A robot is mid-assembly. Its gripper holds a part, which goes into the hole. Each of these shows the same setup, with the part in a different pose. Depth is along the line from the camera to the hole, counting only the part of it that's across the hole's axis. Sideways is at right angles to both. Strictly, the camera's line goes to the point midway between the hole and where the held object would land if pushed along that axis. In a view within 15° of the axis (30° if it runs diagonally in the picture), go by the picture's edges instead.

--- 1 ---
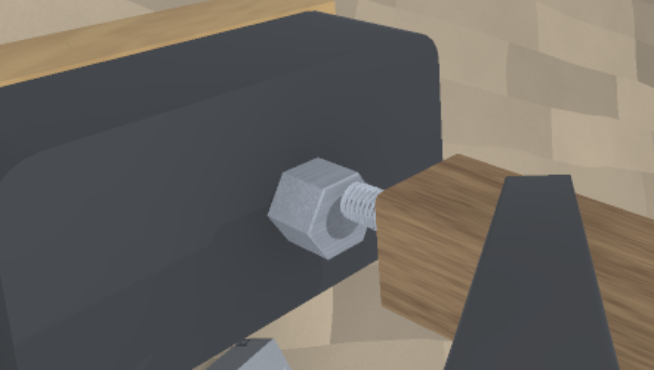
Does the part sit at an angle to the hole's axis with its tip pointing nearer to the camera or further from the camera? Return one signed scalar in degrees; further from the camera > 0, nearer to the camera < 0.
0

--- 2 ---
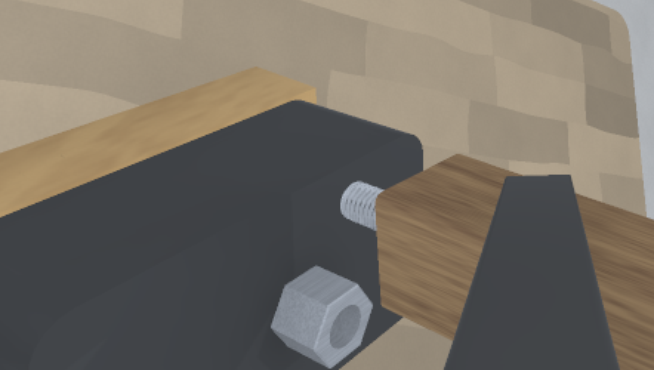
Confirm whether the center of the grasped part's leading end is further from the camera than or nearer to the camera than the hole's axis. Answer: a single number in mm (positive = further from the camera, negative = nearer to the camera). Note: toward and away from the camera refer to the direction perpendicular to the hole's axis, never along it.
-21.9
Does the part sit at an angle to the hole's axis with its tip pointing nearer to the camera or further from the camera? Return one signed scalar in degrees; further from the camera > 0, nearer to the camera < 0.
+6

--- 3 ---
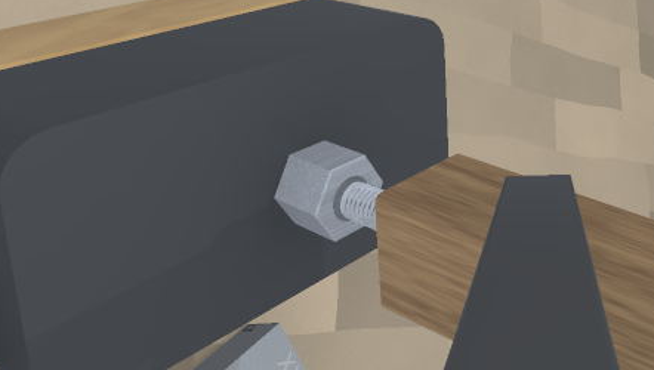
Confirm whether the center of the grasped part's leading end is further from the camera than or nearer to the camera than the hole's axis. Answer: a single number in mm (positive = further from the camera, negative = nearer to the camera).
0.0
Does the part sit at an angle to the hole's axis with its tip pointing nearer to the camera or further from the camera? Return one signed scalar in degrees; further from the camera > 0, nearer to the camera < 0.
0

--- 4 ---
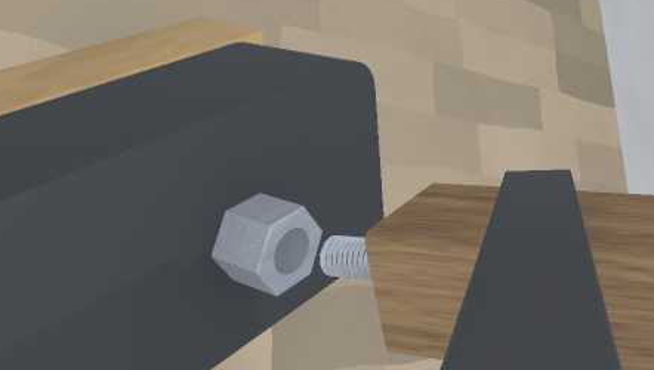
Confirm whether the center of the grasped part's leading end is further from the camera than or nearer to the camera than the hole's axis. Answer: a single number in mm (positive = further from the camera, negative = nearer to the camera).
-1.0

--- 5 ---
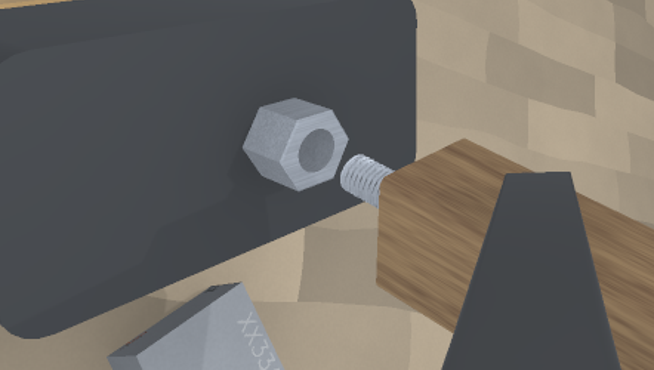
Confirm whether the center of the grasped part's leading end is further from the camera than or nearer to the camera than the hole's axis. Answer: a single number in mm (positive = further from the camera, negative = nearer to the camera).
-0.6
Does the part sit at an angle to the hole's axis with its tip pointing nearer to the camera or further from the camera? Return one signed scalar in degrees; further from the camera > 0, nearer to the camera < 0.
-4

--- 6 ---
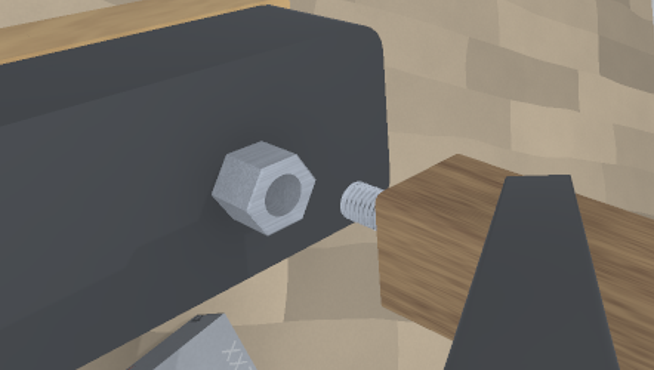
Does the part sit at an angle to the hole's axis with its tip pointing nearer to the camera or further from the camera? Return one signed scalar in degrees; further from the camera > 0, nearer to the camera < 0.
0
